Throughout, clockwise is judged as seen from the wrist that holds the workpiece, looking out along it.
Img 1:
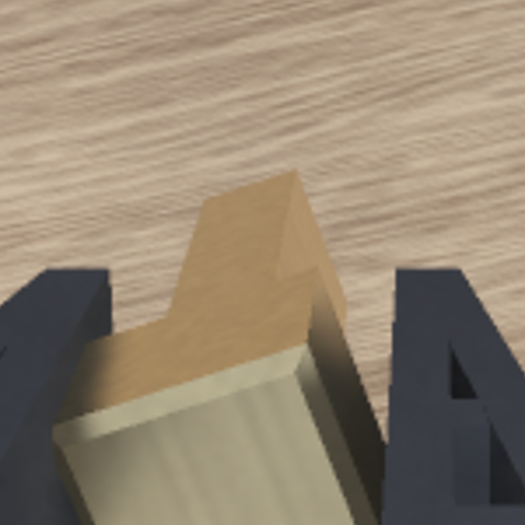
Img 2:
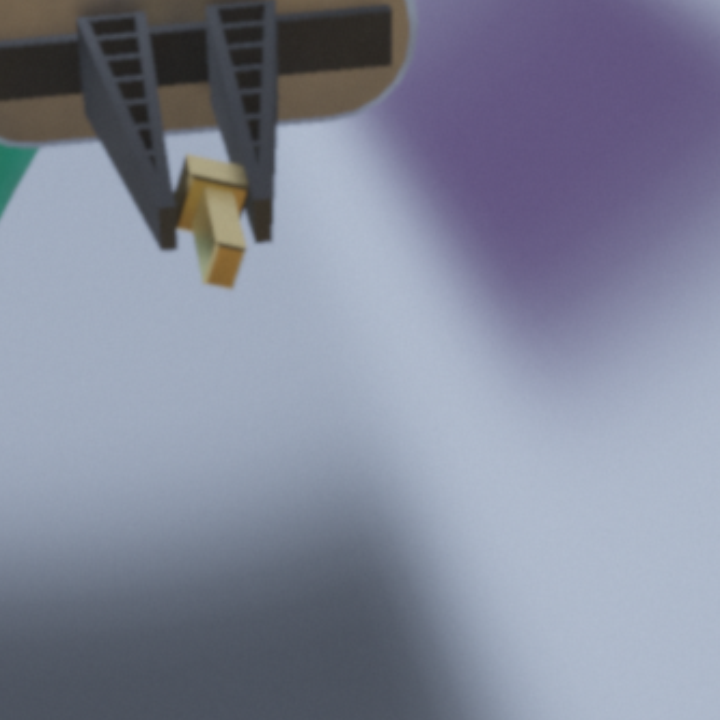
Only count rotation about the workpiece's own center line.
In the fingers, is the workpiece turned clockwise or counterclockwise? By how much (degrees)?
Counterclockwise, 19°
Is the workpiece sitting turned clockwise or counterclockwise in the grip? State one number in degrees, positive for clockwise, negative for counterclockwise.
-19
